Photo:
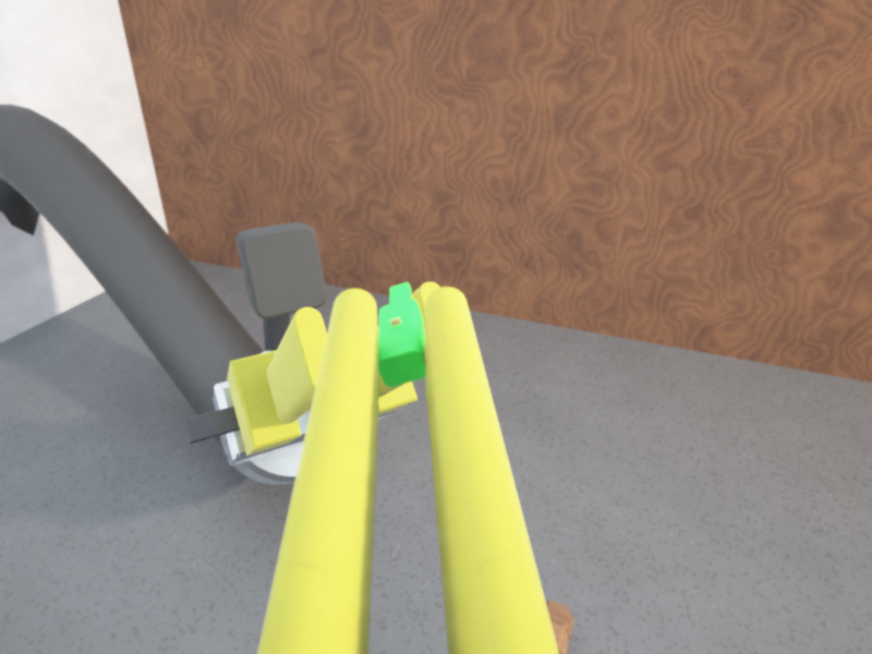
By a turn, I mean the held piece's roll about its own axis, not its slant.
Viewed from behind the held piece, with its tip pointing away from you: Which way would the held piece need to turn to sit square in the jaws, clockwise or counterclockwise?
clockwise
